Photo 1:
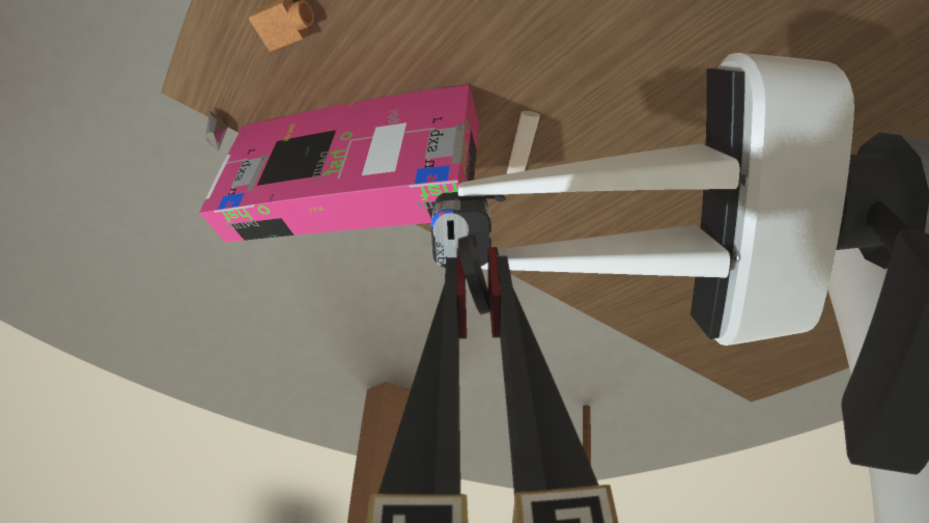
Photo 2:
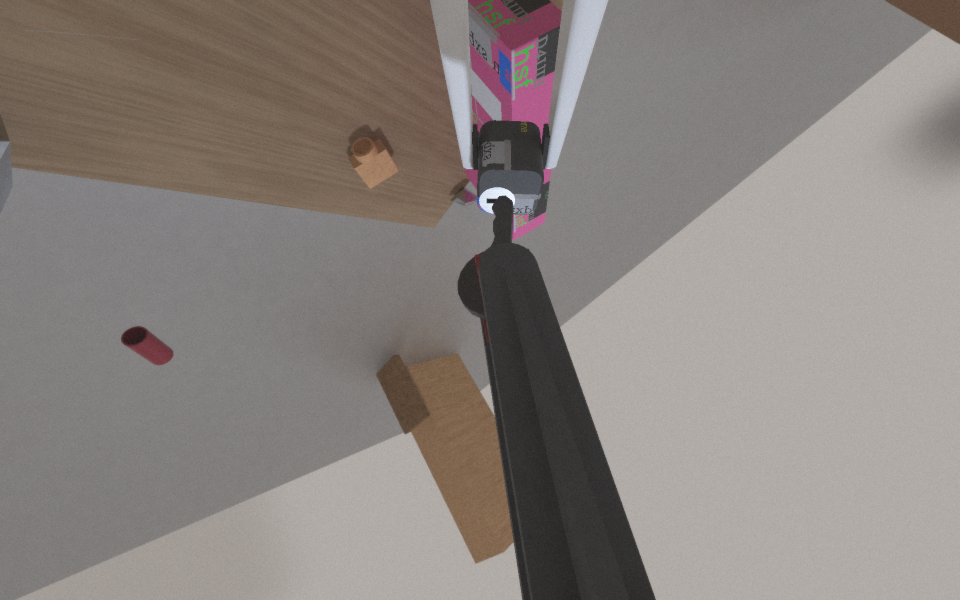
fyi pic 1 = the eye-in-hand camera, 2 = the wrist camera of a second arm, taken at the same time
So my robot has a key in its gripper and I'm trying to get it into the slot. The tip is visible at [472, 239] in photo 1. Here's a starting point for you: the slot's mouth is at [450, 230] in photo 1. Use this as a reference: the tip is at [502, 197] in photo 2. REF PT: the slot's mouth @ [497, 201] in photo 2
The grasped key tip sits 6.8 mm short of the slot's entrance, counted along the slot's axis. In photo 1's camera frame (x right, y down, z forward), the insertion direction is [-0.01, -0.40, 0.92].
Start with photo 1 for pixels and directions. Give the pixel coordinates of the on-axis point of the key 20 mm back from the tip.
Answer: [474, 258]

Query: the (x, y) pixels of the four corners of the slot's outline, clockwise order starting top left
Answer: [446, 220], [453, 220], [454, 239], [447, 239]

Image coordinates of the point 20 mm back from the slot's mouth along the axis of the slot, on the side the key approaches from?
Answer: [449, 249]

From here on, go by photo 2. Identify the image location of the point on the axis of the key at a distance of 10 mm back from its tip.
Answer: [501, 219]

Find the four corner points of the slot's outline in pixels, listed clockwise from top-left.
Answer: [486, 198], [507, 198], [507, 204], [486, 203]

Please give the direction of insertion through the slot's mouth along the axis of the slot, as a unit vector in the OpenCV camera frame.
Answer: [0.03, -0.86, 0.51]

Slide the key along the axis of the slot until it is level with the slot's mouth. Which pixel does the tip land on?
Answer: [502, 184]

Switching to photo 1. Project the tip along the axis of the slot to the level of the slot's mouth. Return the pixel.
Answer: [472, 232]

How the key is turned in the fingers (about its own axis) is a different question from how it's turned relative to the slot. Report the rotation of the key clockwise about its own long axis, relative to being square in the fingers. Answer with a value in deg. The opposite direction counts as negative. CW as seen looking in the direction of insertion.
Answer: -16

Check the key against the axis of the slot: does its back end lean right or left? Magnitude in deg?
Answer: 0 deg

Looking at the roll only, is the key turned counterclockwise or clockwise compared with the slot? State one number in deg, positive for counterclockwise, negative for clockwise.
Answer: +16

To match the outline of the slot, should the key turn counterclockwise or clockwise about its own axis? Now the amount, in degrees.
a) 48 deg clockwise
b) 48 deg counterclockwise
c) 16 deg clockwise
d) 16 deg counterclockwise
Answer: c

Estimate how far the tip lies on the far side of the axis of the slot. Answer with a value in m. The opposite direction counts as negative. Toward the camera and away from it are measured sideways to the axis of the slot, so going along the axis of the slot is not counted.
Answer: +0.0013

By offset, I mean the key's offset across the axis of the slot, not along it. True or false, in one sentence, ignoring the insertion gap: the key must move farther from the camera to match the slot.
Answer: False, it must not move farther from the camera.

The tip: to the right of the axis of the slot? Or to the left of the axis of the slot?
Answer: right

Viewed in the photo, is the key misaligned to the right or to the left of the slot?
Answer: Right

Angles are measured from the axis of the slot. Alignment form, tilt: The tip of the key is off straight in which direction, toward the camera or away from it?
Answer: The tip is off straight by 3° away from the camera.

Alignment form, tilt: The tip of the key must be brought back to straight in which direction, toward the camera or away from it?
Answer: The tip must be brought back 3° toward the camera.

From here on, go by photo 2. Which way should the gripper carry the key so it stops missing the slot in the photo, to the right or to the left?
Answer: It should carry it to the left.
